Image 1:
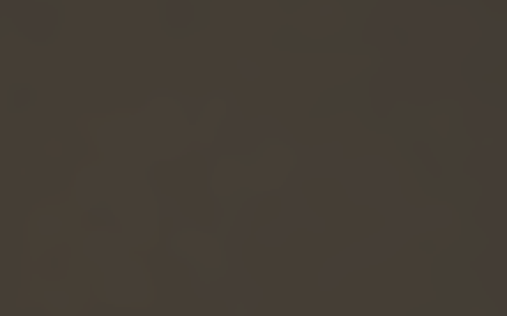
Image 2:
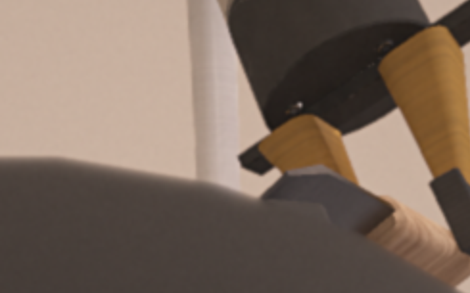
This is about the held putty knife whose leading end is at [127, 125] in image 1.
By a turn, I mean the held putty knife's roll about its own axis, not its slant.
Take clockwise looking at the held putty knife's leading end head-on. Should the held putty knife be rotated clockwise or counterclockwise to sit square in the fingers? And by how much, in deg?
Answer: clockwise, 13°
